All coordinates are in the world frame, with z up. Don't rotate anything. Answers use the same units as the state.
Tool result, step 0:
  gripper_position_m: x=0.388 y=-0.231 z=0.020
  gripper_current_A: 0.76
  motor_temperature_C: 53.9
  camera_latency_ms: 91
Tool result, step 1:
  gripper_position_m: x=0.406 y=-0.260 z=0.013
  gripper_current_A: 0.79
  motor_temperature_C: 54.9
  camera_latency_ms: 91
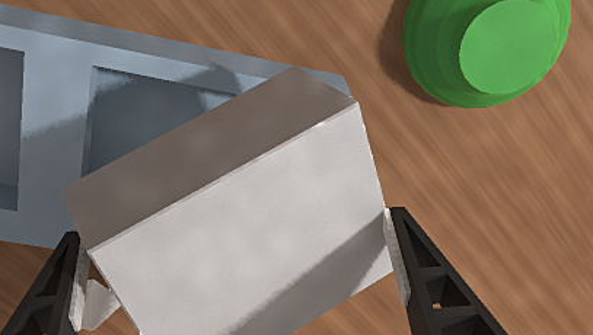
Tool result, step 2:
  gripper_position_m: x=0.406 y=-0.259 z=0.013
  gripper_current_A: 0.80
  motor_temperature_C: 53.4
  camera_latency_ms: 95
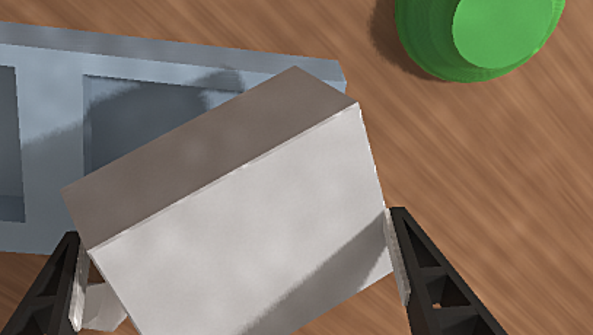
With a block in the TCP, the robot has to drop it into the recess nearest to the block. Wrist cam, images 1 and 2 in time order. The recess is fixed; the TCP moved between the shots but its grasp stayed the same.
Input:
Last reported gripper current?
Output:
0.80 A
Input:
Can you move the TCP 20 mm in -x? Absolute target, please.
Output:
x=0.386 y=-0.259 z=0.013
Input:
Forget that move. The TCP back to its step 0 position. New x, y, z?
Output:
x=0.388 y=-0.231 z=0.020
